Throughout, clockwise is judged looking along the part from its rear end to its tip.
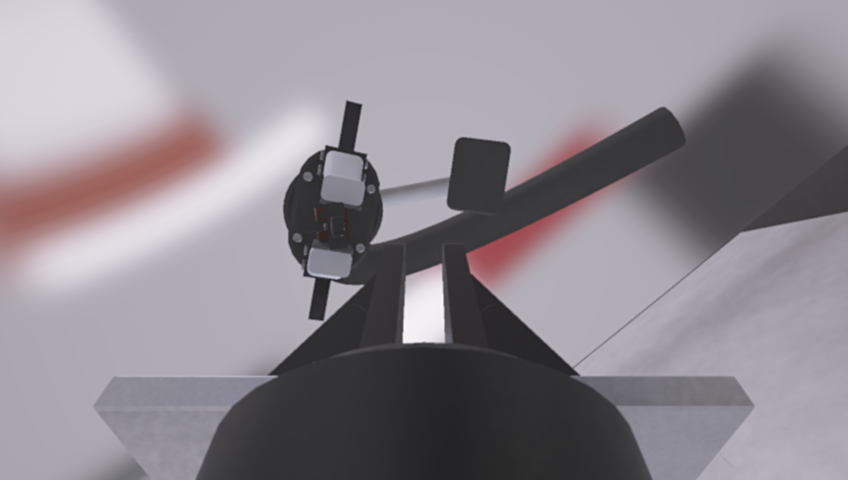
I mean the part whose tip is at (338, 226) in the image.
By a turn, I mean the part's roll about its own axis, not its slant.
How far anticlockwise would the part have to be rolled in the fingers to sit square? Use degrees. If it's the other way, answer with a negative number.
15.4
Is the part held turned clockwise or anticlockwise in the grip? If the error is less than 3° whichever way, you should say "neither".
clockwise
